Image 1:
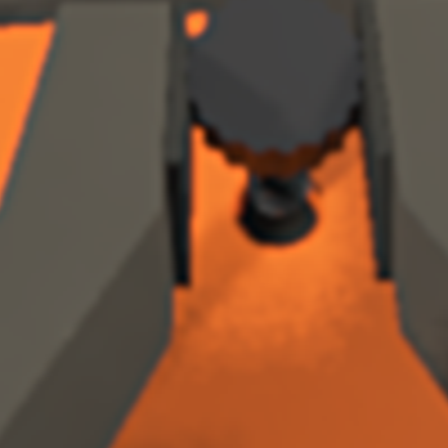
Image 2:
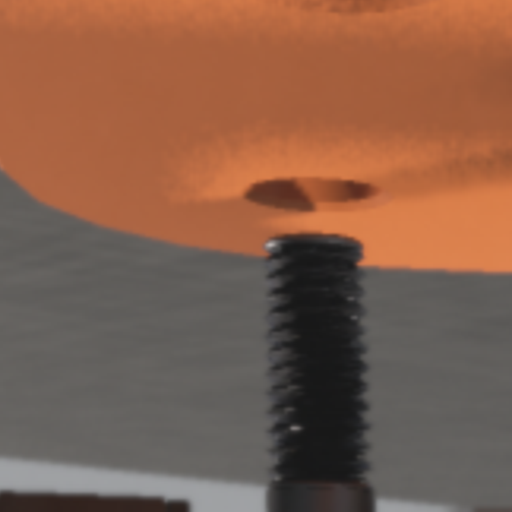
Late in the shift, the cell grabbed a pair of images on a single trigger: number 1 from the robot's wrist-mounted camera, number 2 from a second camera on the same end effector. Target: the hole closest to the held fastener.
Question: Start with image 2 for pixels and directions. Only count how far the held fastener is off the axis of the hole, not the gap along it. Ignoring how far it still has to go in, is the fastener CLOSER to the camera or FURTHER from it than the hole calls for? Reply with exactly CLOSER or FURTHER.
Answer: FURTHER
